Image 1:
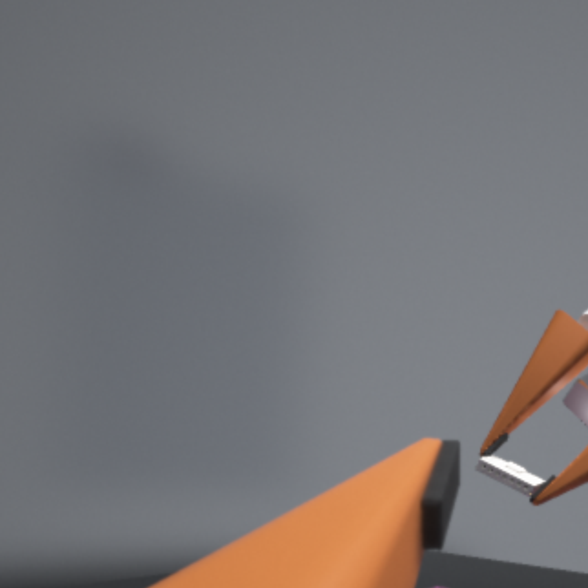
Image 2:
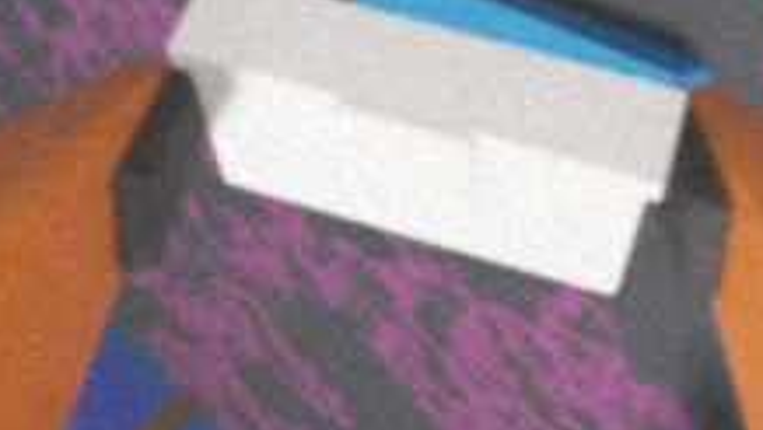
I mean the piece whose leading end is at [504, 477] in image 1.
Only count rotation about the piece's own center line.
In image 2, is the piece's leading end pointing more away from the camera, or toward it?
away
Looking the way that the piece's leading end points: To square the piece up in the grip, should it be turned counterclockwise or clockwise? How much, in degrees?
counterclockwise, 16°
